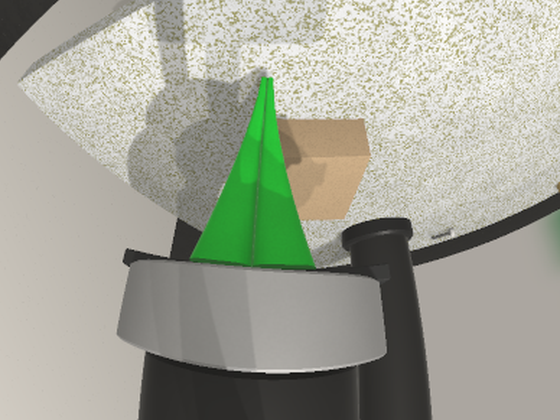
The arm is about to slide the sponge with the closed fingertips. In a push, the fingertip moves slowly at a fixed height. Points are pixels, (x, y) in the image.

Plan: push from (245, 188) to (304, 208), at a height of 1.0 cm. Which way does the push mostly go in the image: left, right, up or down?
right

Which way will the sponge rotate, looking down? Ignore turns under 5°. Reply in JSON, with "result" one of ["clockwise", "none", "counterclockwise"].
{"result": "counterclockwise"}
